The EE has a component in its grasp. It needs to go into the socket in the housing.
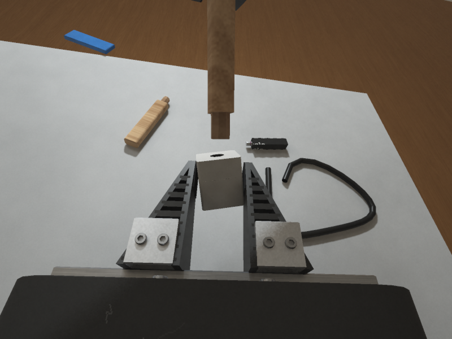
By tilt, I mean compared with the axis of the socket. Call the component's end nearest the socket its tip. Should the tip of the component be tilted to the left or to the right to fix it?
The tip should be tilted to the right.
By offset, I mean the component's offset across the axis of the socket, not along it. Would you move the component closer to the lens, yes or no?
No
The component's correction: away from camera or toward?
Away from the camera.
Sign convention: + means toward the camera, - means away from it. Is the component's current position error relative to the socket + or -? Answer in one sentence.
The error is +.
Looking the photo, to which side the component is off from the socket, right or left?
Right
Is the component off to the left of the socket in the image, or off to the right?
It's off to the right.
